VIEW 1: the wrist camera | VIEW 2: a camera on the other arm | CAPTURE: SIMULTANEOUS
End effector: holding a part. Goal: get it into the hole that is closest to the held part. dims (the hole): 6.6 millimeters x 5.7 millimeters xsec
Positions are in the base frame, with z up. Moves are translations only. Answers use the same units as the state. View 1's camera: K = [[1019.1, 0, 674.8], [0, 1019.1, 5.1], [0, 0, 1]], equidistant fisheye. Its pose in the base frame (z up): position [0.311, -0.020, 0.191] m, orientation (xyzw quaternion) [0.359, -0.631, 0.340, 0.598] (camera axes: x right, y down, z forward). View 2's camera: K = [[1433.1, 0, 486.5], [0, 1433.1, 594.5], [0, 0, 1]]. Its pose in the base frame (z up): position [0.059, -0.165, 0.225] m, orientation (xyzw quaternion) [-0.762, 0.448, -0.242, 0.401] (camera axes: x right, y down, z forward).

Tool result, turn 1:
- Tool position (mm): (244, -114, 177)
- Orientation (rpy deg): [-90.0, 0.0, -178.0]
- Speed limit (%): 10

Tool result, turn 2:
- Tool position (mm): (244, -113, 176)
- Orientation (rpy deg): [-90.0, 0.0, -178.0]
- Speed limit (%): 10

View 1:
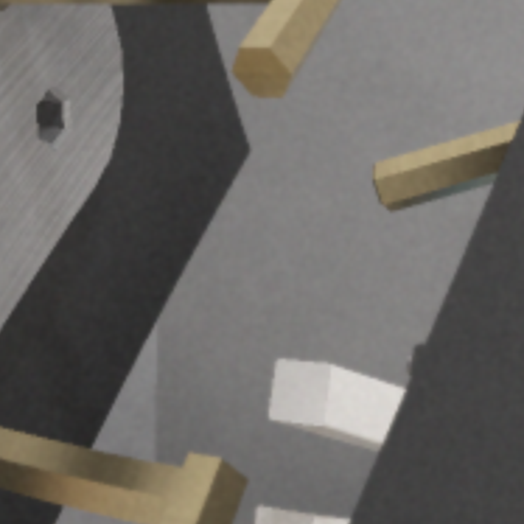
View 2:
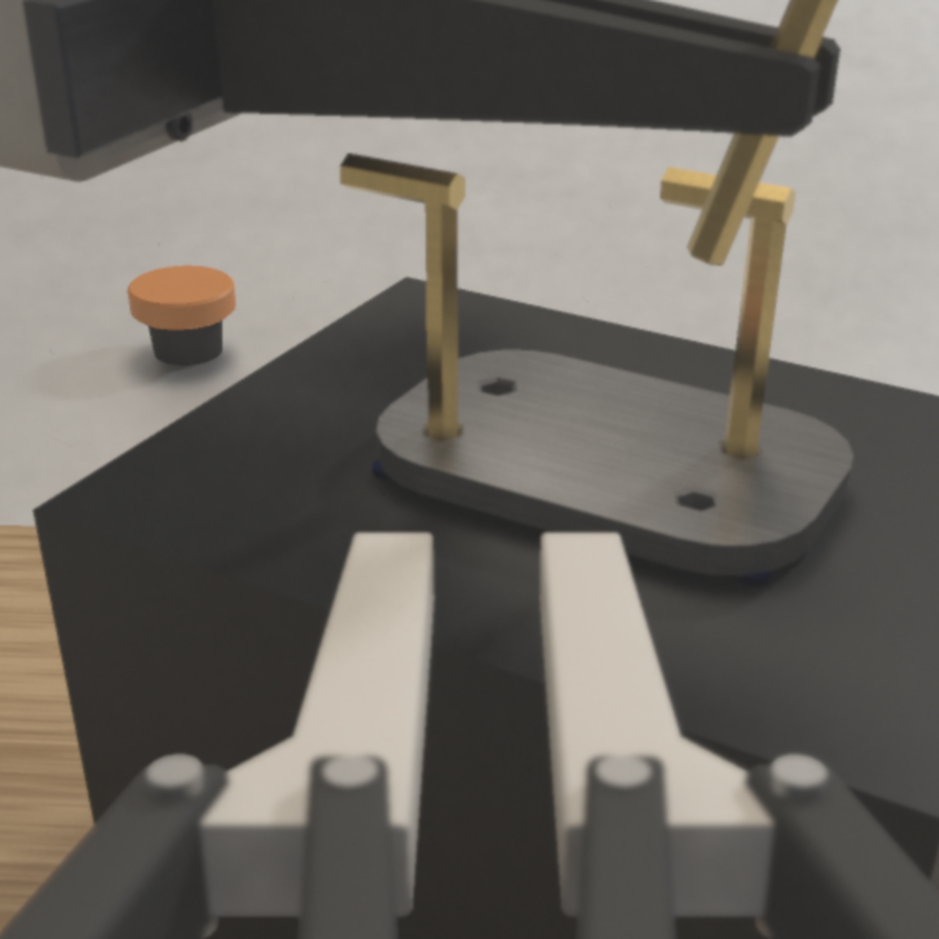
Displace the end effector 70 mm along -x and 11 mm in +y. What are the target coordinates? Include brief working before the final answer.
Now at (244, -113, 176)
Move by (-70, 11, 0)
x: 244 - 70 = 174
y: -113 + 11 = -102
z: 176 + 0 = 176
Answer: (174, -102, 176)

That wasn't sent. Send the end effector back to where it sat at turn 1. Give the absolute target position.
(244, -114, 177)

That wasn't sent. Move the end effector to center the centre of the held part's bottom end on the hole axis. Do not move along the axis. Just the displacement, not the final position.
(8, 0, 0)
